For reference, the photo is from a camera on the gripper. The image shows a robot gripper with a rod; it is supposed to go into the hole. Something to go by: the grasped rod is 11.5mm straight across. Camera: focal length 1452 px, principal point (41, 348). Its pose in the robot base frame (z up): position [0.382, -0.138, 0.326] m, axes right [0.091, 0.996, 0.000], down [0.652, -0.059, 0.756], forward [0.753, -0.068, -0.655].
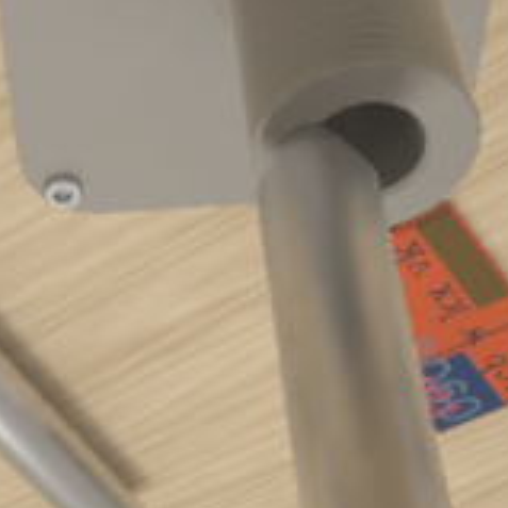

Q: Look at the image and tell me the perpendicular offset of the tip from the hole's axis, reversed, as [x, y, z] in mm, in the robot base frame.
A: [1.9, 5.7, 0.0]
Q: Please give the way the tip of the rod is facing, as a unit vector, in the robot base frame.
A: [0.00, 0.00, -1.00]
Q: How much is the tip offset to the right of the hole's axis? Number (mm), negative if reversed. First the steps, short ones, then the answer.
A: Tip at (308, 144), hole at (365, 153)
Gap along the axis ≈ 0.2 mm
Pushed straight in, it lands at (308, 143)
Its miss has a component of 54.1 px to the left
Scale that way ≈ 10.51 px/mm
Offset = 54.1 / 10.51 = 5.1 mm
Final answer: -5.1
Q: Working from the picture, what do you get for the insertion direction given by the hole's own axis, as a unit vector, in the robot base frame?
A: [0.00, 0.00, -1.00]
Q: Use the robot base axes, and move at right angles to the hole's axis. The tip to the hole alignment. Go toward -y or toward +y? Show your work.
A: Move to the right ≈ 5.1 mm, along [-0.20, 0.98, 0.00]
Move further from the camera ≈ 3.0 mm, along [0.98, 0.20, 0.00]
y: 5.1 × 0.98 + 3.0 × 0.2 = 5.6 mm
Final answer: +y
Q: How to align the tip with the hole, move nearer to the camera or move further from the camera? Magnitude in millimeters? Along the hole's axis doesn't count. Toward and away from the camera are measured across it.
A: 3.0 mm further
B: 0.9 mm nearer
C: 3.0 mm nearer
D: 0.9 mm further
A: A
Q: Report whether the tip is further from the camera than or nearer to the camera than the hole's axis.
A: nearer
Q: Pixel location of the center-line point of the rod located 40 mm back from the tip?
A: (369, 479)
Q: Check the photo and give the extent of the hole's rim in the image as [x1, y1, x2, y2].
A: [304, 106, 427, 198]
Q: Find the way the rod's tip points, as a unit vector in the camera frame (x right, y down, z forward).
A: [0.00, -0.76, 0.66]
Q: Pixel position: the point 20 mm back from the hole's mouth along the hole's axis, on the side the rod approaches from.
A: (398, 304)
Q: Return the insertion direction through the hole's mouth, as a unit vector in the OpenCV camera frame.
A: [0.00, -0.76, 0.66]
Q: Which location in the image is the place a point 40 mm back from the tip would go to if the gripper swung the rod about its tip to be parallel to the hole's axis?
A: (369, 479)
